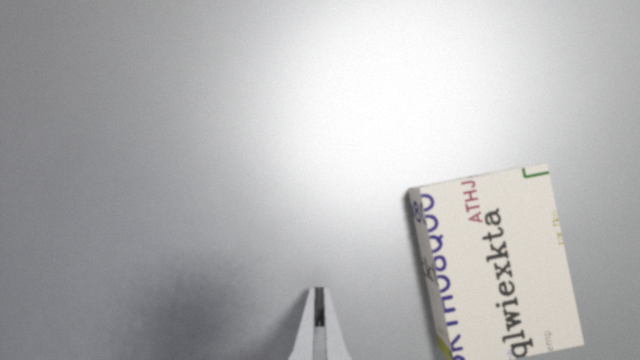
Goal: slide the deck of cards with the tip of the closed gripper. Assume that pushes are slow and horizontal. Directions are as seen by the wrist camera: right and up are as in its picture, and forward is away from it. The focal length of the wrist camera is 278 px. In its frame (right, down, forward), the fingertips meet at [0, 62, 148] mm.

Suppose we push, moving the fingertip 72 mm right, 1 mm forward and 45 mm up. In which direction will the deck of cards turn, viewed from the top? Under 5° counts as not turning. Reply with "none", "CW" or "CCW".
CW

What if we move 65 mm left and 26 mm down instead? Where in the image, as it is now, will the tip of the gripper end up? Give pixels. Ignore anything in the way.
[196, 345]

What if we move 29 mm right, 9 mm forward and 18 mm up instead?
[370, 257]
